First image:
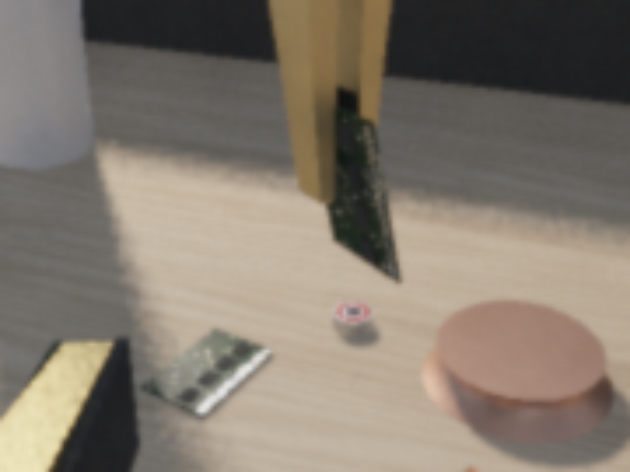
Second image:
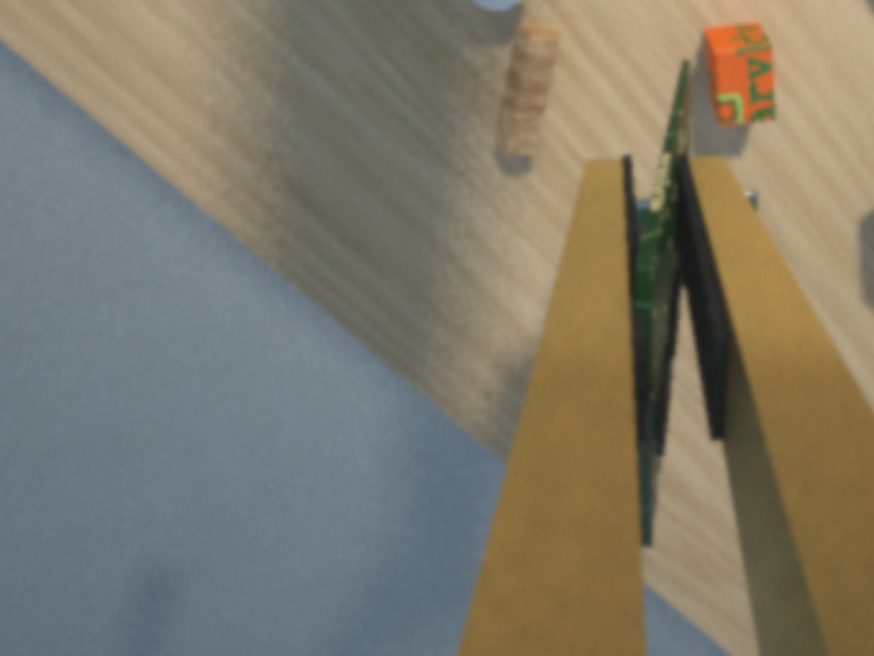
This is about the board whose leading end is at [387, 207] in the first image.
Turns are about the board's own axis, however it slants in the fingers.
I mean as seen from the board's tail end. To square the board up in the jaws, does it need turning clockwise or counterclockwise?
counterclockwise
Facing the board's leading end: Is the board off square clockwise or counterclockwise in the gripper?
counterclockwise
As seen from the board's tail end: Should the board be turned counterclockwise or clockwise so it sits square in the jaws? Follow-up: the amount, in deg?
counterclockwise, 11°
